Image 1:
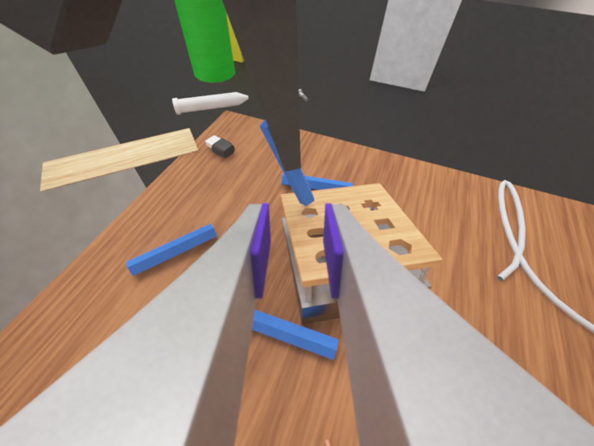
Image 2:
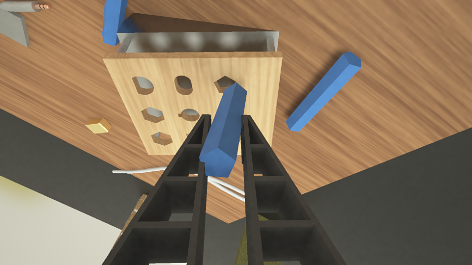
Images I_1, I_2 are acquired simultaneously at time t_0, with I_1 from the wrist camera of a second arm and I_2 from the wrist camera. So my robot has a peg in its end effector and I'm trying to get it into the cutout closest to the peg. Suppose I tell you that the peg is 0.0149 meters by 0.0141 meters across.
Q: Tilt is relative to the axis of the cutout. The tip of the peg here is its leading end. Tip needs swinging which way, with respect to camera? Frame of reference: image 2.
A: Toward the camera.
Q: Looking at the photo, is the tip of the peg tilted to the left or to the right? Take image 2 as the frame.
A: To the right.
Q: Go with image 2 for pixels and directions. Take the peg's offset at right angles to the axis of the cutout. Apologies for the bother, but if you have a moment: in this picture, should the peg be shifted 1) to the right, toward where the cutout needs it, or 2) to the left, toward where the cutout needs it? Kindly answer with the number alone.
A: 2
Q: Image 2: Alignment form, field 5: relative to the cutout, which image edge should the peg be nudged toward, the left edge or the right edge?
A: Left edge
